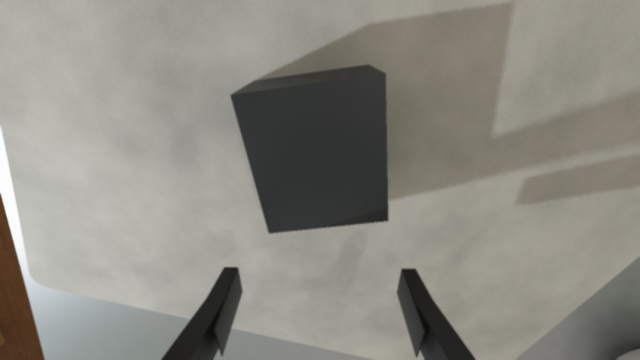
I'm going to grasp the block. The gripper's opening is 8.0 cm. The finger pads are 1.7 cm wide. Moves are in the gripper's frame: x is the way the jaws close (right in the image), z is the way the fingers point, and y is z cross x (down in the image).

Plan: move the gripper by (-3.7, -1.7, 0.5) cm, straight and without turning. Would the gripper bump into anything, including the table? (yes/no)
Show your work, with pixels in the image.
Path of the gripper's tip: (319, 280) to (244, 246)
Height above the table: 5.2 cm to 4.7 cm
Nothing is in the way.
Answer: no

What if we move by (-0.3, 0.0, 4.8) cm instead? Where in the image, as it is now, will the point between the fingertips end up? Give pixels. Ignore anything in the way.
(316, 223)
